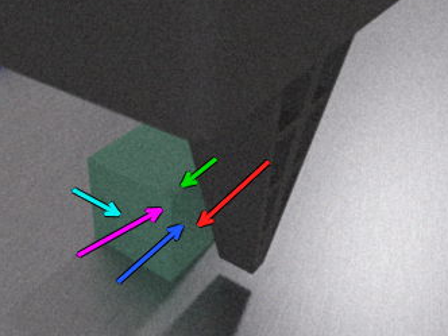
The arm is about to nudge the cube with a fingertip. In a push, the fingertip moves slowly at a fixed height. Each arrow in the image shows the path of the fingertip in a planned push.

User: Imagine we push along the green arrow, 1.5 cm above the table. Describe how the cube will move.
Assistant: It slides along with almost no turn.
